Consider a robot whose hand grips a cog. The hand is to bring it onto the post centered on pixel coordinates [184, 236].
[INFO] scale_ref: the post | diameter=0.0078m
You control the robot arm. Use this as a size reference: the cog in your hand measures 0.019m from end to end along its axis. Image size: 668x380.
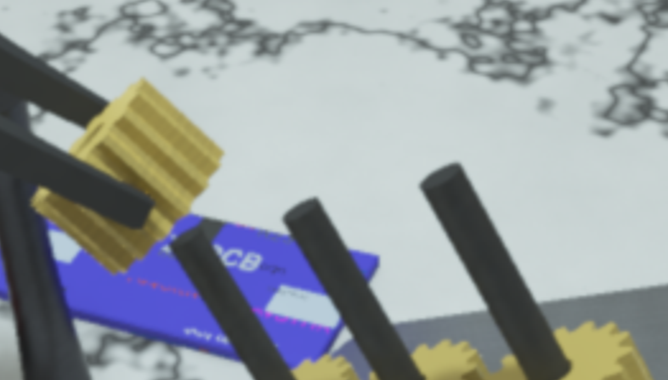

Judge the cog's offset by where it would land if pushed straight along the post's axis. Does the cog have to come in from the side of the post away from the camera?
No
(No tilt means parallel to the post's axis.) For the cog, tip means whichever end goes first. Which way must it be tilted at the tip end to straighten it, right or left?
left
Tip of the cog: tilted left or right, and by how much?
Right by 16°
